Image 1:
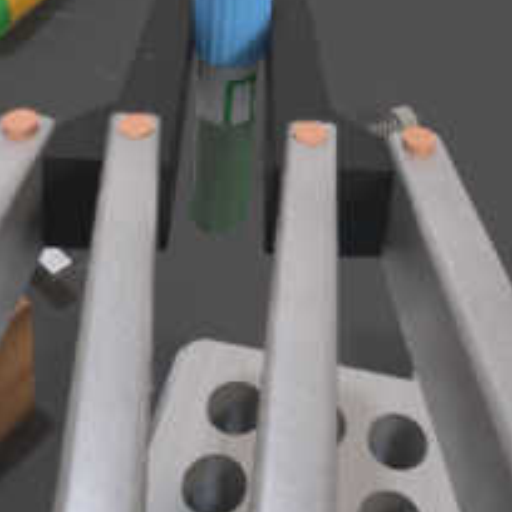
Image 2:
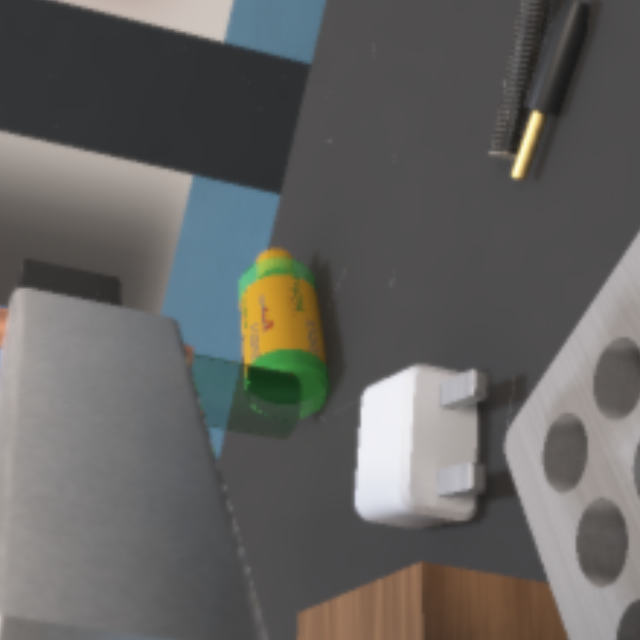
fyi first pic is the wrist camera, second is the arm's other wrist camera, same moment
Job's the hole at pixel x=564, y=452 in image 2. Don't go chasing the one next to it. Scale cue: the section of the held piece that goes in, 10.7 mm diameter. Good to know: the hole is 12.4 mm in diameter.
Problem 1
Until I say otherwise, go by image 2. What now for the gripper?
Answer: Shift the held piece 1.1 mm toward the top of the picture and 10.4 mm nearer to the camera. Then slide it straight in.
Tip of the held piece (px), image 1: [218, 217]
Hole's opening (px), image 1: [236, 407]
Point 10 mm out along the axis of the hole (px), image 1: [239, 372]
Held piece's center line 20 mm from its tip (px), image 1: [223, 132]
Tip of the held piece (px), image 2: [290, 407]
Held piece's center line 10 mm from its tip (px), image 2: [231, 395]
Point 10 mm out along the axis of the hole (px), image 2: [506, 441]
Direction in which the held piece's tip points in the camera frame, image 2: [0.96, 0.21, 0.17]
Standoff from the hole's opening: 42.0 mm
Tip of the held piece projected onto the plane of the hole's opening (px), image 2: [528, 452]
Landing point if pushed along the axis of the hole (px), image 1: [207, 371]
